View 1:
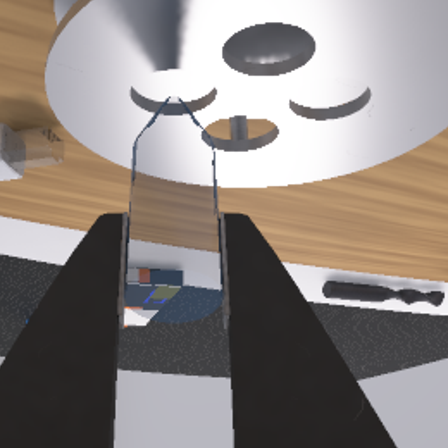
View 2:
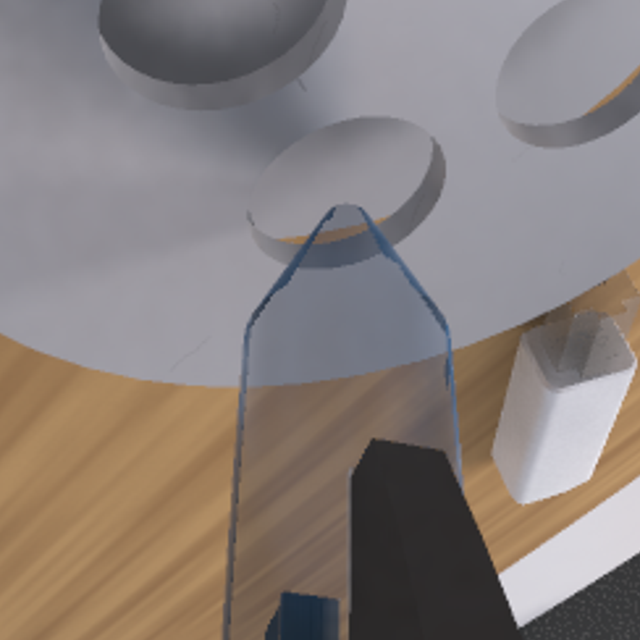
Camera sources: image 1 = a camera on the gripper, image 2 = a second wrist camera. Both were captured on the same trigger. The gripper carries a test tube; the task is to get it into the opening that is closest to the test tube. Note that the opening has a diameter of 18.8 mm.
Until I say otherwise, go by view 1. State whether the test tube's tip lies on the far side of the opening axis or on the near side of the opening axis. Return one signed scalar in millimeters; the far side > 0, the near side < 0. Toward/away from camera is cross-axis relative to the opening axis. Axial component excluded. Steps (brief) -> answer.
View 1: tip at x=173, y=103, opening at x=173, y=93
View 2: tip at x=346, y=221, opening at x=348, y=197
Let g be the gap along the axis, d the offset away from view 1's camera, and s the offset to the right in view 1
s ≈ 0.0 mm
In view 1 it looks 2.0 mm out along the axis: 0.85 g + 0.52 d = 2.0
In view 2 it looks -1.0 mm across the axis (right is positive): 0.82 d + 0.57 s = -1.0
Solving: g = 3.1 mm, d = -1.2 mm
Final answer: -1.2
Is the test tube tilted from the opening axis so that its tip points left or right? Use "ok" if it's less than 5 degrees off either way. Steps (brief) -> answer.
Tip at x=173, y=103
30 mm back along its center line: x=173, y=211
If it were straight, that would be at x=175, y=237
The difference has a component of 1.2 px left
At about 5.38 px/mm, that's 1.2 / 5.38 = 0.2 mm
Its tail end leans asin(0.2 / 30) = 0° that way
Final answer: ok
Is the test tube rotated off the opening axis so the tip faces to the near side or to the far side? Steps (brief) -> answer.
If it were straight, the test tube would be seen about 59° from end-on
It's seen about 41° from end-on
Its tail end leans 59 - 41 = 18° to the near side, so its tip points to the far side
Final answer: Far side
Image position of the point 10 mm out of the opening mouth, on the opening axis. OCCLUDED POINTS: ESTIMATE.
x=174, y=135
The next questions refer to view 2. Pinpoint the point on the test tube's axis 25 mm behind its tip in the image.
x=347, y=456
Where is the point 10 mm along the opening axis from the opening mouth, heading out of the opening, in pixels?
x=386, y=278
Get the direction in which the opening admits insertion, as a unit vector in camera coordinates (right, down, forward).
[-0.31, -0.76, 0.57]
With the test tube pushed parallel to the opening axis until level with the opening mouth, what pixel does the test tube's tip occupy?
x=336, y=197
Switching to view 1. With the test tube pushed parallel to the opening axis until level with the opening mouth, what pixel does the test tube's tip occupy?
x=173, y=90
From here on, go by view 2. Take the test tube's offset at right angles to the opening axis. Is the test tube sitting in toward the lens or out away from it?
in
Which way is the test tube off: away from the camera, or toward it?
toward
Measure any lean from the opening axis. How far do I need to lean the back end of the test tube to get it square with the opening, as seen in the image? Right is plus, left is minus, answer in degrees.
16°
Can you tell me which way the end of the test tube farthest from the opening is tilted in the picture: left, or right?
Left
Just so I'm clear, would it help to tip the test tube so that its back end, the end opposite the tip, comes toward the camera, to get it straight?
No
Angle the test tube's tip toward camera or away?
toward
